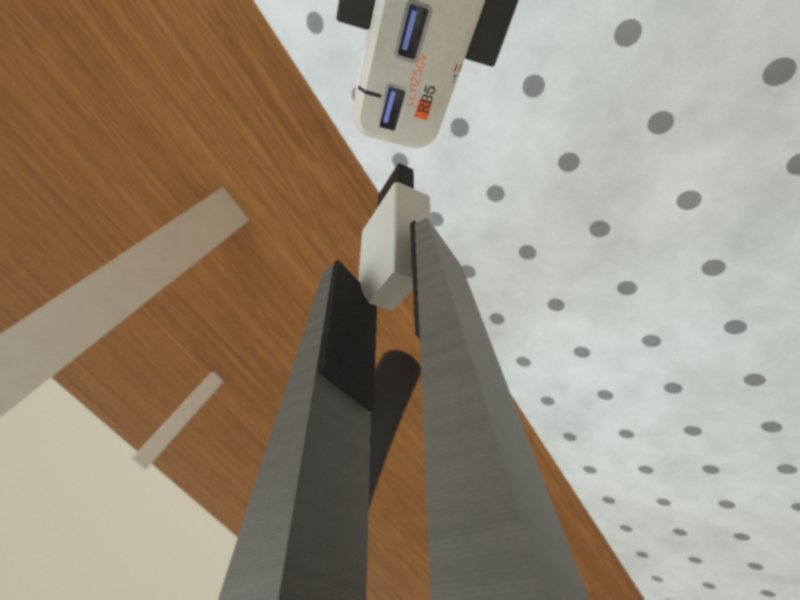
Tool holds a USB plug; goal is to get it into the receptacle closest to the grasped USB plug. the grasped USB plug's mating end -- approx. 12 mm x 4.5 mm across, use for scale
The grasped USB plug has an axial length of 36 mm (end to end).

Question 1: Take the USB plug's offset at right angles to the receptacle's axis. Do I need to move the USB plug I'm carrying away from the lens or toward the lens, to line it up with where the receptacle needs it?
I need to move it toward the lens.
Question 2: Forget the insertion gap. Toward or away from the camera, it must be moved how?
Toward the camera
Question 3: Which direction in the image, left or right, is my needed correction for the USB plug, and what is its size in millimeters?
Left, 0.7 mm
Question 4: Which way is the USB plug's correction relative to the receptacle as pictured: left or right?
Left
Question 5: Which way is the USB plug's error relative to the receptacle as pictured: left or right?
Right
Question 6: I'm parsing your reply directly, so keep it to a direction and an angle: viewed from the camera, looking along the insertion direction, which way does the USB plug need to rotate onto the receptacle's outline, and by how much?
counterclockwise 13°
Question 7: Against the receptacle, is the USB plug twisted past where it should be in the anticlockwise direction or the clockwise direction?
clockwise
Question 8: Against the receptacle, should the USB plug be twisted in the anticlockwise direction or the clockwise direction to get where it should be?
anticlockwise
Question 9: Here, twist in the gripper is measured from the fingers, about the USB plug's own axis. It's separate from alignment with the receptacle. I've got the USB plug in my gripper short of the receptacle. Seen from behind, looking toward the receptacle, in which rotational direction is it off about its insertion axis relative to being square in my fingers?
Counter-clockwise
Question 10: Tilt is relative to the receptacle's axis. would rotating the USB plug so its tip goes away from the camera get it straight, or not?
yes
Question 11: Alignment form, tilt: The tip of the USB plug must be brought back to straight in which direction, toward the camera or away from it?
The tip must be brought back 8° away from the camera.
